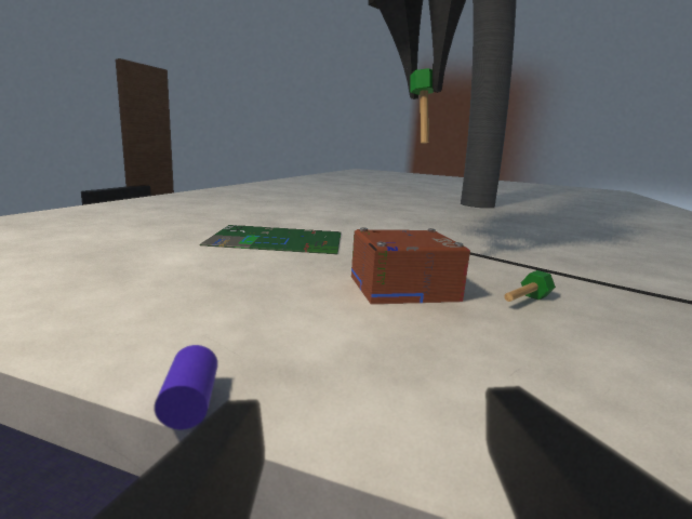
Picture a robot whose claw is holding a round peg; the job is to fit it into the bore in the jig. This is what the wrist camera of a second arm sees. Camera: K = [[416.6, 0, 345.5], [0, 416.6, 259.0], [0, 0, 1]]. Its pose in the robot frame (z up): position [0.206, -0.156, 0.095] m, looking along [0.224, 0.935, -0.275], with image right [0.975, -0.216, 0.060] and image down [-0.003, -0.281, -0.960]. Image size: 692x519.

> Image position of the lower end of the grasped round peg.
(424, 142)

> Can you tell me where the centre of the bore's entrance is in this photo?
(376, 231)

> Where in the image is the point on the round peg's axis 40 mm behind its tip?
(424, 84)

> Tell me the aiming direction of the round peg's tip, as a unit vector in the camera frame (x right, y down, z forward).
[0.03, 0.99, 0.11]

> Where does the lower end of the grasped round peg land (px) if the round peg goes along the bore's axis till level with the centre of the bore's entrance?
(415, 226)

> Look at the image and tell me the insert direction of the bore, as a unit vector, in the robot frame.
[0.00, 0.00, -1.00]

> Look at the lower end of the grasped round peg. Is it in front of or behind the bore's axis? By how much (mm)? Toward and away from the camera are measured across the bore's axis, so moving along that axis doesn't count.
Can't tell exactly from this view: somewhere between 23.0 mm behind and 38.0 mm behind. A closer look or another angle would help.

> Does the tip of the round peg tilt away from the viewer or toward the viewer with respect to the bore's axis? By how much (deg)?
toward, 9°

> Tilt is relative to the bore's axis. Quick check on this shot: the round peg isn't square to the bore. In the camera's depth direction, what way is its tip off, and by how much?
Toward the camera, 9°

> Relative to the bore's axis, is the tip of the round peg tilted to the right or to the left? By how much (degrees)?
right, 7°

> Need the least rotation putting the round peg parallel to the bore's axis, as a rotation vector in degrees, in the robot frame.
[11, 3, 0]

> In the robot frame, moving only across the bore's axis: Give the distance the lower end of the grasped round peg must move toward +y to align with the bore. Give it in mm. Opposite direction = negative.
-18.8
